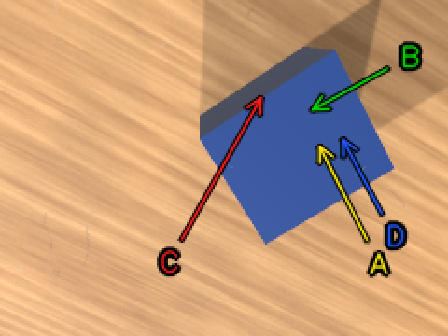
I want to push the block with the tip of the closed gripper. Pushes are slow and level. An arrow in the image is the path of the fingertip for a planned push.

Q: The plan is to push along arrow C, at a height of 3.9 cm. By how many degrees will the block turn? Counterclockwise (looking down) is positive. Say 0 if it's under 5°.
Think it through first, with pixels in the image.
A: The push goes from (181, 239) to (260, 98).
In the image, it goes mostly up.
The center of mass is at (286, 139). Projected to the push's height, it's at (290, 144).
The push's line passes left of the center of mass.
Pushing up, left of the center of mass, turns it clockwise.
Answer: -33
